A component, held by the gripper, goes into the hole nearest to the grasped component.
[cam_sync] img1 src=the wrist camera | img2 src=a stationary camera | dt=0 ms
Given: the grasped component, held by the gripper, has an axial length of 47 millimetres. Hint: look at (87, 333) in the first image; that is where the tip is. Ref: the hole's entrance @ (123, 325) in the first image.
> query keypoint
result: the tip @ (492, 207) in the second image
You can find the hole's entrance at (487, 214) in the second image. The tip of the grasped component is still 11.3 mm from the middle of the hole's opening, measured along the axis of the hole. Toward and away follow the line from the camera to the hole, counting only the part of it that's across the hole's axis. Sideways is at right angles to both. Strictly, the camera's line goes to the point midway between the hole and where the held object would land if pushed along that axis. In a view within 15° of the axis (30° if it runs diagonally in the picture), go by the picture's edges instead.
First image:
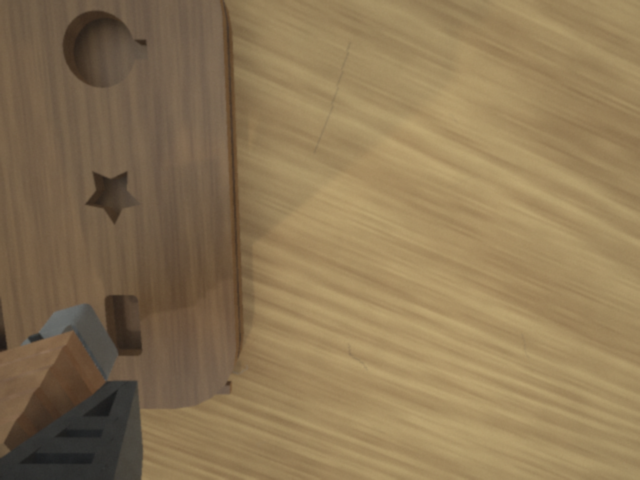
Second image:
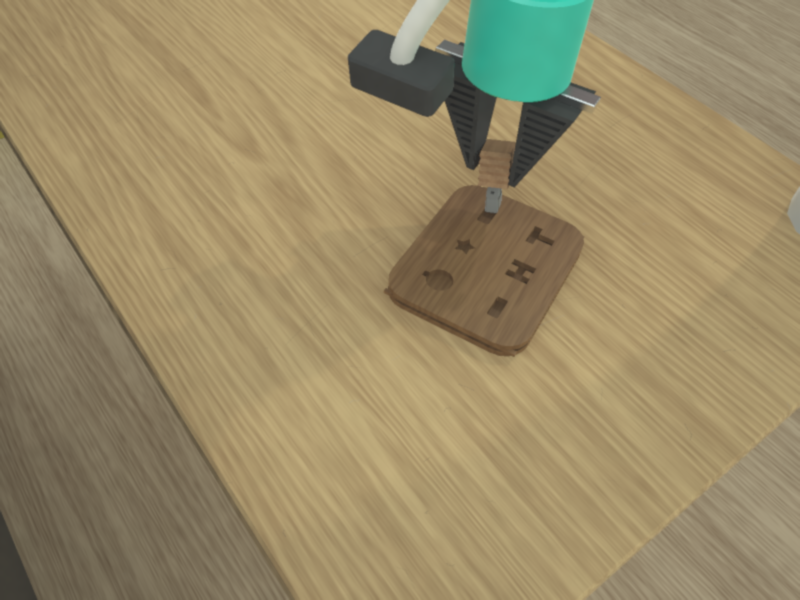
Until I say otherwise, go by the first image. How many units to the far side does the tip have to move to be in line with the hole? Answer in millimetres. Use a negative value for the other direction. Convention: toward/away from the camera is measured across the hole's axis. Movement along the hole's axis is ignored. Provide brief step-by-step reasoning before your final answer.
The first image: tip at (87, 333), hole at (123, 325)
The second image: tip at (492, 207), hole at (487, 214)
Let g be the gap along the axis, d the offset away from the first image's camera, and s the offset downward in the first image
s ≈ -3.8 mm
In the first image it looks 7.5 mm out along the axis: 0.55 g + 0.84 d + 0.02 s = 7.5
In the second image it looks 2.7 mm across the axis (right is positive): 0.96 d - 0.28 s = 2.7
Solving: g = 11.2 mm, d = 1.7 mm
=> -1.7

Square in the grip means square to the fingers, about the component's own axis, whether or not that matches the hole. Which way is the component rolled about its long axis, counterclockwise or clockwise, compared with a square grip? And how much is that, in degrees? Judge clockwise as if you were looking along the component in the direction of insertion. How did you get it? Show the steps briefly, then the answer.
Across its tip, its midline runs from (71, 307) to (103, 358)
Square in the fingers, that would run from (79, 305) to (95, 360)
So it's rolled about 13° counterclockwise
=> counterclockwise, 13°

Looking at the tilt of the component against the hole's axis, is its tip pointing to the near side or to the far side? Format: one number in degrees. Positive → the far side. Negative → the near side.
1

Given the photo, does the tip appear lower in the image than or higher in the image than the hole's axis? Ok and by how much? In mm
higher, 3.8 mm

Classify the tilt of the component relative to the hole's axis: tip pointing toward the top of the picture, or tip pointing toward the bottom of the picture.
up

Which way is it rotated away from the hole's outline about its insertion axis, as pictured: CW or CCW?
CCW

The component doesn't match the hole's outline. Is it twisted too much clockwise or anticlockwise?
anticlockwise
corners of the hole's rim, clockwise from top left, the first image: (103, 295), (137, 294), (142, 356), (109, 356)
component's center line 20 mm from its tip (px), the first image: (55, 389)
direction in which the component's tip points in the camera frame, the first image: [-0.19, -0.39, 0.90]
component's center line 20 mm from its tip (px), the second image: (495, 181)
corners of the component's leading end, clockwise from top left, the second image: (488, 201), (500, 203), (497, 213), (484, 211)
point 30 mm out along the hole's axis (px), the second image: (494, 184)
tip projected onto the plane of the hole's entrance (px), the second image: (490, 218)
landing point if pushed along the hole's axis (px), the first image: (110, 318)

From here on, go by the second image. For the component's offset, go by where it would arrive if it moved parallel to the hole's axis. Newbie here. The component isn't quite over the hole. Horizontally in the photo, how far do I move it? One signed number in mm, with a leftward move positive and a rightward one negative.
+2.7 mm
